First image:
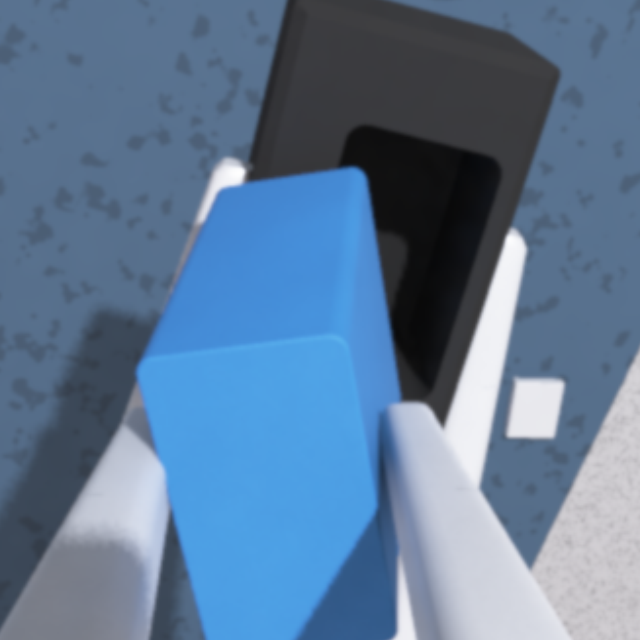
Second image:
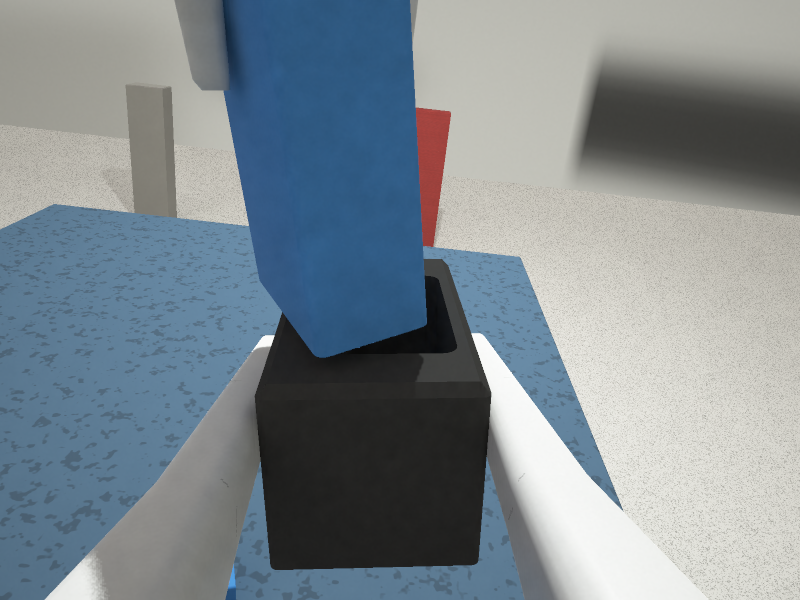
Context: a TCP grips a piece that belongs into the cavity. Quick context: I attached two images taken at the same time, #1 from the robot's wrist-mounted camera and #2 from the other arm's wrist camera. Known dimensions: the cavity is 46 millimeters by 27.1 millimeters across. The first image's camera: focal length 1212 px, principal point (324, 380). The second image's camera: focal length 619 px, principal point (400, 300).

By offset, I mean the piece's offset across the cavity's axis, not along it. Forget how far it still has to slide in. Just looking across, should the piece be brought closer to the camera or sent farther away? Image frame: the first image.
closer
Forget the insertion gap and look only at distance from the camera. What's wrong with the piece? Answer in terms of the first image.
Too far from the camera.
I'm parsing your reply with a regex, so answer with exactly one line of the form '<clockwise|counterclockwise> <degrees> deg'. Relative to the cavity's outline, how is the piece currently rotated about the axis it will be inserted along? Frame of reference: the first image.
counterclockwise 24 deg
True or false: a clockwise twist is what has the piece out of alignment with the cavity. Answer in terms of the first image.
False
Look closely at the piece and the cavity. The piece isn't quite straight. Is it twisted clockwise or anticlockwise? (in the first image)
anticlockwise
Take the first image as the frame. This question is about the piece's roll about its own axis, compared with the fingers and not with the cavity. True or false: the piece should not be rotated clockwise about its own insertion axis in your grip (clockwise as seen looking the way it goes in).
False
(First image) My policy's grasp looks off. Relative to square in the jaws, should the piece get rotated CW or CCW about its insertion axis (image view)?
CW
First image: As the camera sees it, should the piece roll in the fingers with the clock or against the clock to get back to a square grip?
with the clock
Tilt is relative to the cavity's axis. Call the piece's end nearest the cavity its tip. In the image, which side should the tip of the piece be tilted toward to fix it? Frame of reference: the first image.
Left
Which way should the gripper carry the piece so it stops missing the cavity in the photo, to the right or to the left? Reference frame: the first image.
It should carry it to the right.
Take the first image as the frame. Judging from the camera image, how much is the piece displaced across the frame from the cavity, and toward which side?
14.4 mm toward the left
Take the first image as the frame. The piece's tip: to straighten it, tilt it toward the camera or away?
Away, by 2°.
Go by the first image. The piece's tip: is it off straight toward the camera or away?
Toward, by 2°.
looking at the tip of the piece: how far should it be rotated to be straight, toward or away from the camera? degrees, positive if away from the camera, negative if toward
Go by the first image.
+2°
